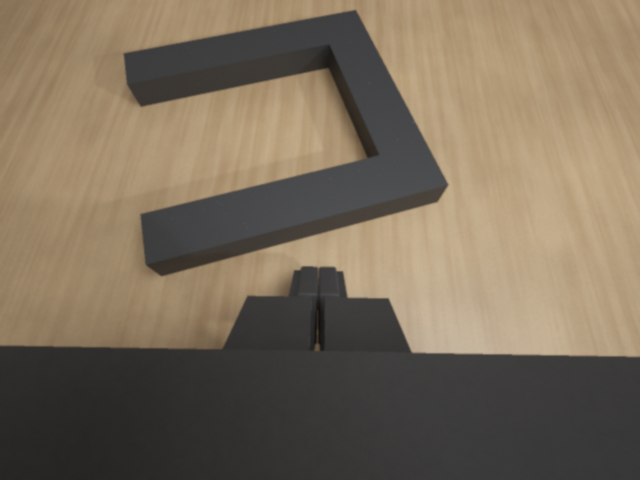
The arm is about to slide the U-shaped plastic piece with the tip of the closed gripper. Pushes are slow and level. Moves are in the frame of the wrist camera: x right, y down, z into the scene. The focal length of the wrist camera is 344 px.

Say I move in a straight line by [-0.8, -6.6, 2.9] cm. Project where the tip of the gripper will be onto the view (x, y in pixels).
[300, 138]

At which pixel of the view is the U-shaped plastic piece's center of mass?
[296, 118]

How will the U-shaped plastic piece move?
It slides along with almost no turn.
